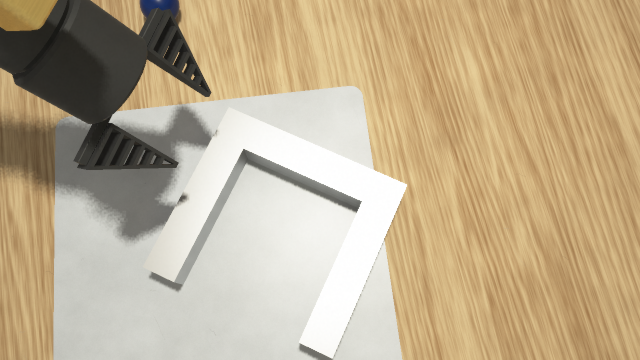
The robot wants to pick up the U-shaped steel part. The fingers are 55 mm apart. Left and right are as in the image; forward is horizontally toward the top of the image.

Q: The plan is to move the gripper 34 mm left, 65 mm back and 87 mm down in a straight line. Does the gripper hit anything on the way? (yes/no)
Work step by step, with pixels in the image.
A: Path of the gripper's tip: [192, 129] to [172, 235]
Height above the table: 94 mm to 7 mm
After 81 mm, a finger hits the U-shaped steel part at [161, 238].
Answer: yes
